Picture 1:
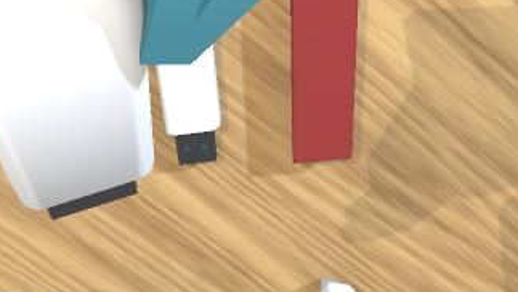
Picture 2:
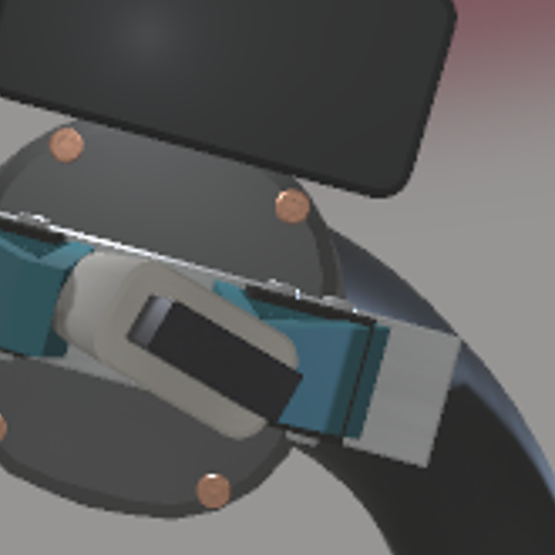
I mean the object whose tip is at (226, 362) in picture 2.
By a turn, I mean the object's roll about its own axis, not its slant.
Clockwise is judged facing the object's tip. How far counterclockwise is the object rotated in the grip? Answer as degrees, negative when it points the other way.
-15
